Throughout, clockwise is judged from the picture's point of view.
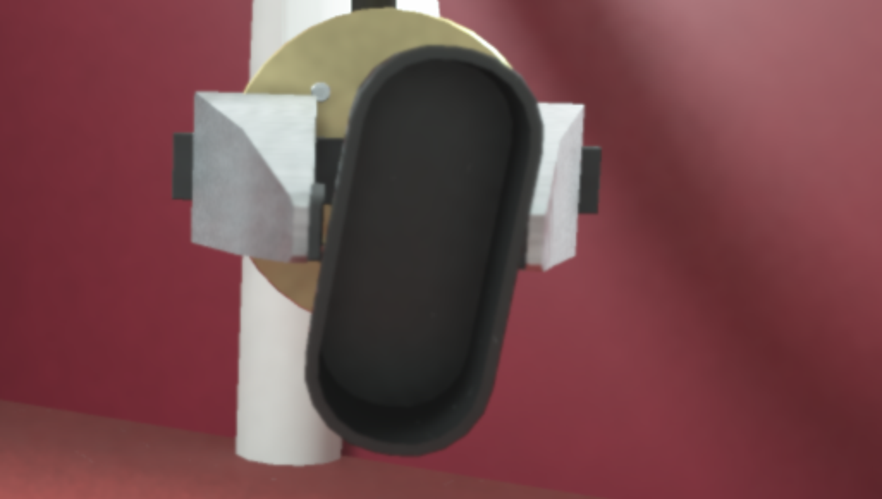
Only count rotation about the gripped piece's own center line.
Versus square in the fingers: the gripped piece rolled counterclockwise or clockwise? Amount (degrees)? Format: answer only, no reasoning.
clockwise, 9 degrees
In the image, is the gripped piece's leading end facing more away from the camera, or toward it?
toward
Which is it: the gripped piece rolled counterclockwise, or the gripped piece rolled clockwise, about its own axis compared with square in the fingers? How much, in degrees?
clockwise, 9 degrees
